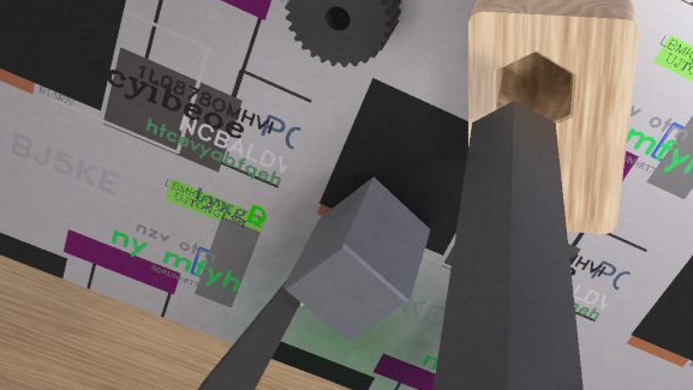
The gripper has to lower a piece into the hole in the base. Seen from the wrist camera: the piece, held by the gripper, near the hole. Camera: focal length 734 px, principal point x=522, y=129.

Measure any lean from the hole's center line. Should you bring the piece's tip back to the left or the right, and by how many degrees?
The right, 3°
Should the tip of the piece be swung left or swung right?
It should be swung right.
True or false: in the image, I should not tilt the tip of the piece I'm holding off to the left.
True
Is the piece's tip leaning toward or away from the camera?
It's leaning away from the camera.
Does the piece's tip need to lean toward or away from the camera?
It needs to lean toward the camera.
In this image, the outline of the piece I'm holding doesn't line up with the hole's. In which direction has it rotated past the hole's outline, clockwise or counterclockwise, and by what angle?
Counterclockwise, 2°.
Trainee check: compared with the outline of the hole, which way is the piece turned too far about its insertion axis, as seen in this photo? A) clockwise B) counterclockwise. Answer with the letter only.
B
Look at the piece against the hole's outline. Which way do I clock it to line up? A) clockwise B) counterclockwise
A
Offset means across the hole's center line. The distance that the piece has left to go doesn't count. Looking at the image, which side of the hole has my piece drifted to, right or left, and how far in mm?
Left, 4.4 mm
